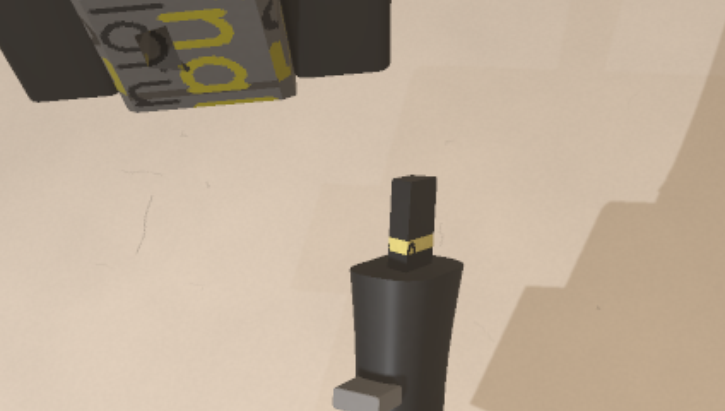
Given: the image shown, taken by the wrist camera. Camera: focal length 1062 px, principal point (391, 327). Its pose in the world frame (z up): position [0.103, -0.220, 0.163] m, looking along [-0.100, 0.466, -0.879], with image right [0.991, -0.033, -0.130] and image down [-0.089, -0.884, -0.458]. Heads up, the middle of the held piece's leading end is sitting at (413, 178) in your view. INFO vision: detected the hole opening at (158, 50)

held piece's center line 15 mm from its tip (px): (405, 320)
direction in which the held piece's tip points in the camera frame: [0.05, -0.96, -0.27]
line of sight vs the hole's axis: 53 deg
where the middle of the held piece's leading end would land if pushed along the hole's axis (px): (411, 150)
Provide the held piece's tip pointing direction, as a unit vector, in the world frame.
[0.16, 0.72, 0.67]
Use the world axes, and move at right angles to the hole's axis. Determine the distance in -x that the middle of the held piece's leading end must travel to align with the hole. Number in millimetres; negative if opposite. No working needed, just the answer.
+19.6
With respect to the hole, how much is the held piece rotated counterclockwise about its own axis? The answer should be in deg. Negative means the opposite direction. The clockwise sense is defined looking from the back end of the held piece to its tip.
+25
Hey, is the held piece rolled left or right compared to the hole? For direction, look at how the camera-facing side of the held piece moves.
left
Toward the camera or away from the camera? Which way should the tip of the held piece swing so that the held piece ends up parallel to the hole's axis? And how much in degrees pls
away, 38 deg
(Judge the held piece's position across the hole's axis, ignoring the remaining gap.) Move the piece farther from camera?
No
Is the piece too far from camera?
Yes
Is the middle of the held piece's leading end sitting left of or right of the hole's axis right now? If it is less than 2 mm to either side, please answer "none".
right
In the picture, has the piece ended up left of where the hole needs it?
No
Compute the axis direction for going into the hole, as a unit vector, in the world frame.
[-0.02, 0.99, 0.10]
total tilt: 38 deg
